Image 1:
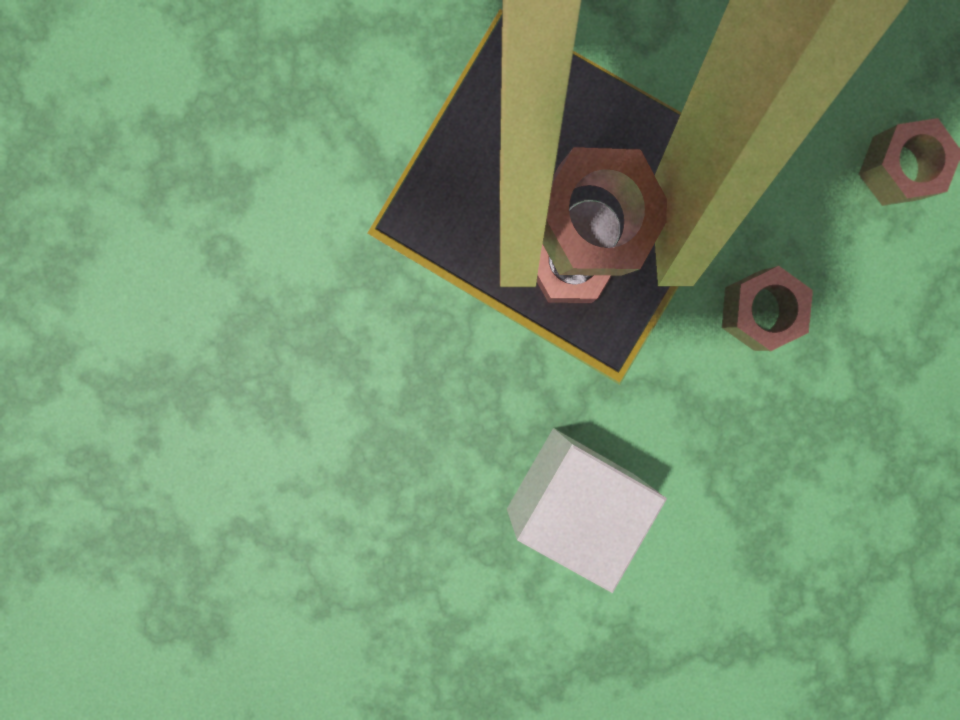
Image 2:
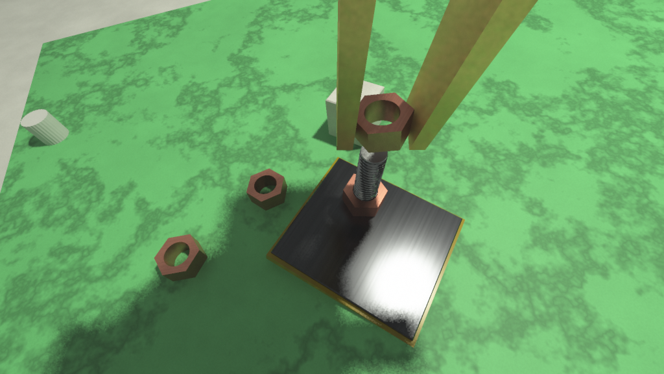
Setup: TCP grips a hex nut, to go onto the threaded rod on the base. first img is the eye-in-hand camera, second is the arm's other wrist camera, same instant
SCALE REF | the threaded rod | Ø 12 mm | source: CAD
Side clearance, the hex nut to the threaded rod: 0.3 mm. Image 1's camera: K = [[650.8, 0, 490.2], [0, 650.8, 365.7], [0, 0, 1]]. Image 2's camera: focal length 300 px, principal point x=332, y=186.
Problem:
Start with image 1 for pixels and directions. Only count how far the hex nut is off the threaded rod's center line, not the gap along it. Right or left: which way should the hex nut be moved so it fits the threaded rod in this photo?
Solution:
right

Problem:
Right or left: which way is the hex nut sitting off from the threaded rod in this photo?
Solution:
left

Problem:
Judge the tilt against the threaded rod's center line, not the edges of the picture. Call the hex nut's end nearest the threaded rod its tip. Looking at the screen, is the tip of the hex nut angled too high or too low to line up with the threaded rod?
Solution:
Too high

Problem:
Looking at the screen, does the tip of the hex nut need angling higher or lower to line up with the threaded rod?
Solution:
Lower

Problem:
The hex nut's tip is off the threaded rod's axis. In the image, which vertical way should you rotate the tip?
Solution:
Down

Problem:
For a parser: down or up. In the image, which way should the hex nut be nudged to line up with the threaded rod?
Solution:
up

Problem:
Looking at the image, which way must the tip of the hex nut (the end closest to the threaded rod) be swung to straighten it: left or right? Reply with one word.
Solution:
right
